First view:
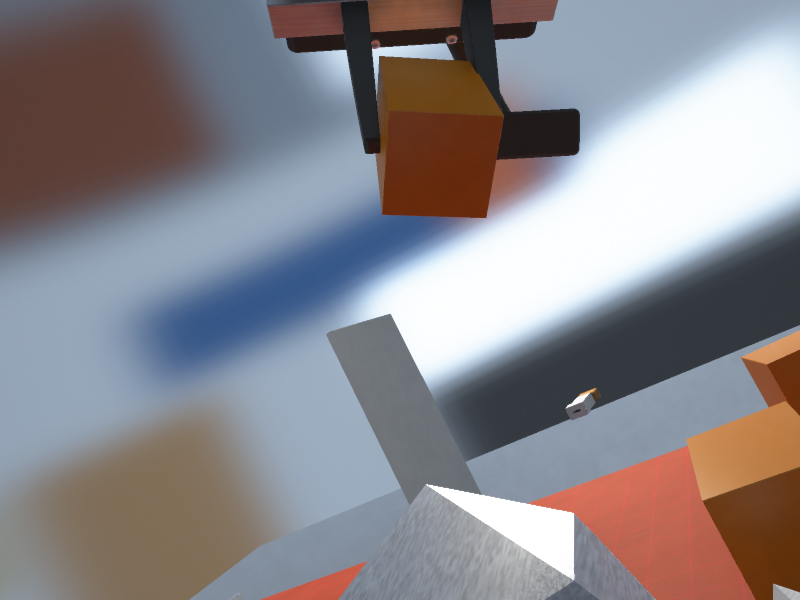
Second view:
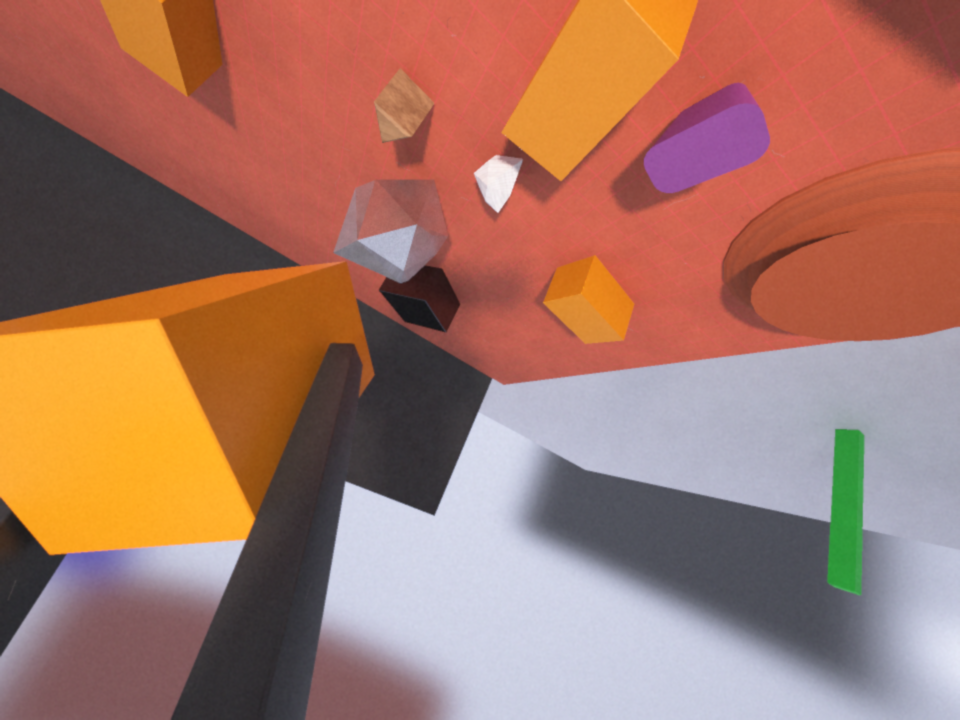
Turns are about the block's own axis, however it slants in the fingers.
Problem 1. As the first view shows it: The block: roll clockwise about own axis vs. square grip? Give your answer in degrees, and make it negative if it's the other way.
7
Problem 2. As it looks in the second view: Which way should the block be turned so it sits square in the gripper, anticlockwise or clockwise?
clockwise
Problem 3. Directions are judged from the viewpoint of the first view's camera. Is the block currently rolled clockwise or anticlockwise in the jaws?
clockwise
